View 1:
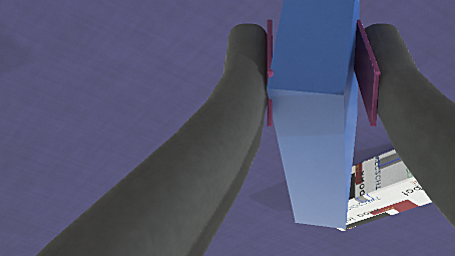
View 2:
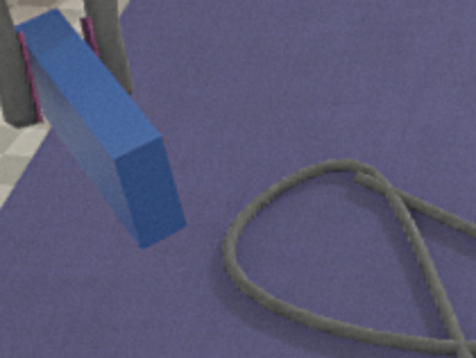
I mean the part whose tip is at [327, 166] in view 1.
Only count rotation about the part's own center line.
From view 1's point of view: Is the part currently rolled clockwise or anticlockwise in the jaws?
clockwise
